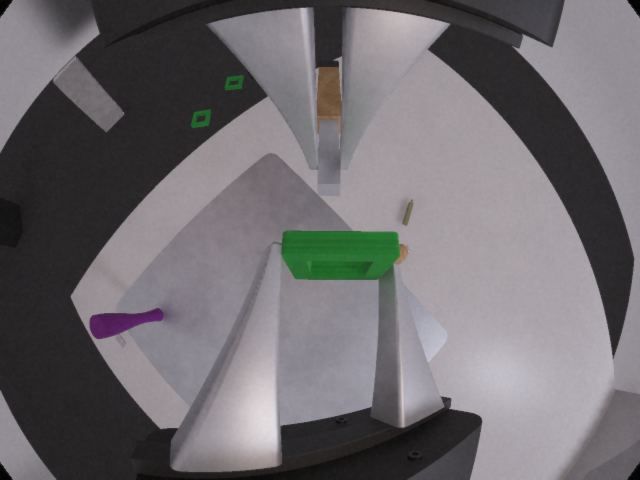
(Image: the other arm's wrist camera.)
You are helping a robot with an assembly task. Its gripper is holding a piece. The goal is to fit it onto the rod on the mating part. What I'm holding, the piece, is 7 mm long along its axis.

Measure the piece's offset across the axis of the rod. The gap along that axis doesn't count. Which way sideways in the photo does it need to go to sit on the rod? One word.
left

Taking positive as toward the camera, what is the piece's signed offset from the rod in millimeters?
+3.0 mm

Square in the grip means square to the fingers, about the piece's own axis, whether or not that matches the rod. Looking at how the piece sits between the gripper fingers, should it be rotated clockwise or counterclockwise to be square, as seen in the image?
Clockwise

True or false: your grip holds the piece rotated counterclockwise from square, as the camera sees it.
True

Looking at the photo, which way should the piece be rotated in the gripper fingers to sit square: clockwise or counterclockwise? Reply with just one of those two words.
clockwise
